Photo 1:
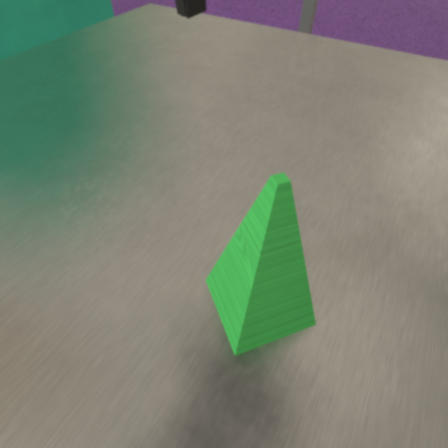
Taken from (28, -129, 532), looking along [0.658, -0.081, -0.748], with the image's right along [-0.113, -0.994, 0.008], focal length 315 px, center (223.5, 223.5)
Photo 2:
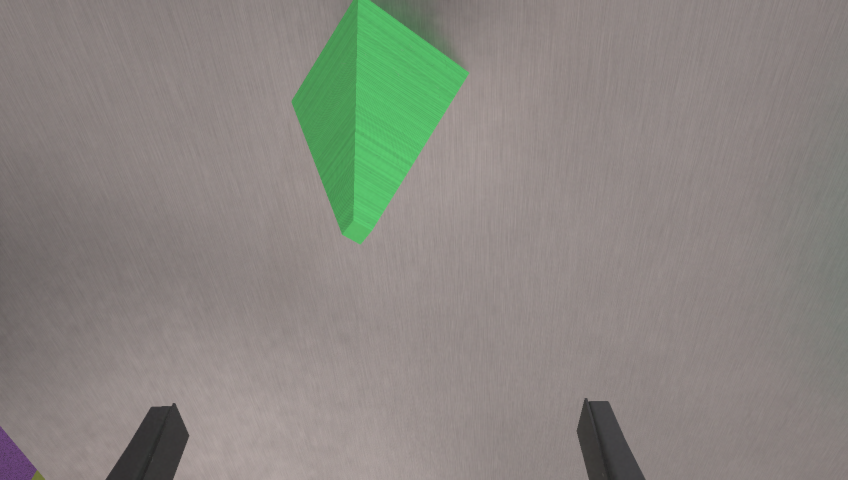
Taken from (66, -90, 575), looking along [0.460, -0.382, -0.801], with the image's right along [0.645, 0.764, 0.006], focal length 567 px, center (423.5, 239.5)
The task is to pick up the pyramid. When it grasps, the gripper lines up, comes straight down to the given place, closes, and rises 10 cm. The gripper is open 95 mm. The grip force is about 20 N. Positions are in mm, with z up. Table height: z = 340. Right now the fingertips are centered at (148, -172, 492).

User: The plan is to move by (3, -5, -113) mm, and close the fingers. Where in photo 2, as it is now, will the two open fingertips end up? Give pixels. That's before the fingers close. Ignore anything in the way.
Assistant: (275, 190) and (510, 187)

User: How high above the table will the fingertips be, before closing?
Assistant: 40 mm

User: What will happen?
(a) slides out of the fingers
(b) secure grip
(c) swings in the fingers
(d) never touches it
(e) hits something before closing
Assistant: a
